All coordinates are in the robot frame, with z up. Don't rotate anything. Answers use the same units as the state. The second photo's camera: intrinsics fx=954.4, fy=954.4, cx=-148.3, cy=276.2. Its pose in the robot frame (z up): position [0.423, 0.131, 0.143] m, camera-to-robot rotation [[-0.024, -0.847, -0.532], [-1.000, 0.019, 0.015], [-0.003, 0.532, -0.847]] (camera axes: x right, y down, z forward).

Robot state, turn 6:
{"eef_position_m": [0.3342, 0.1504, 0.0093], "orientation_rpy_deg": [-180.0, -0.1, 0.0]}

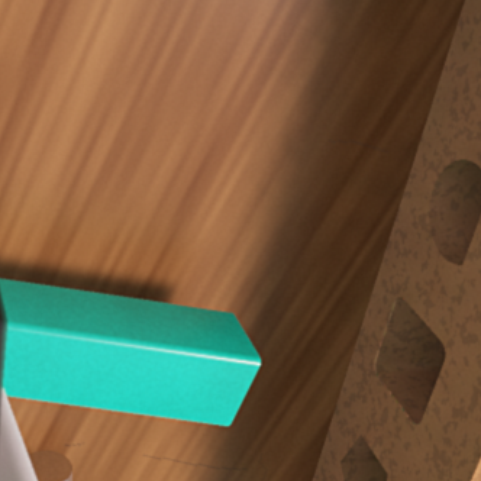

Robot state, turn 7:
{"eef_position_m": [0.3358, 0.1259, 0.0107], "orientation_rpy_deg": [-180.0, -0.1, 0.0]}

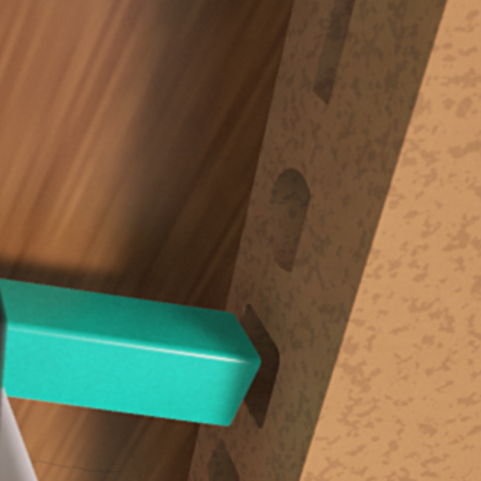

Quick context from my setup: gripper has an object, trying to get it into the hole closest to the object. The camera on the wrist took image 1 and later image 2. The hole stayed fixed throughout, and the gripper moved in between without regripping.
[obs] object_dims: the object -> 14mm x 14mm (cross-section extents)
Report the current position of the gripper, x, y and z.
[0.3358, 0.1259, 0.0107]

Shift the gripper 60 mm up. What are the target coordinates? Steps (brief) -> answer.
Now at [0.3358, 0.1259, 0.0107]
Move by [0.0000, 0.0000, 0.0600]
x: 0.3358 + 0.0000 = 0.3358
y: 0.1259 + 0.0000 = 0.1259
z: 0.0107 + 0.0600 = 0.0707
=> [0.3358, 0.1259, 0.0707]
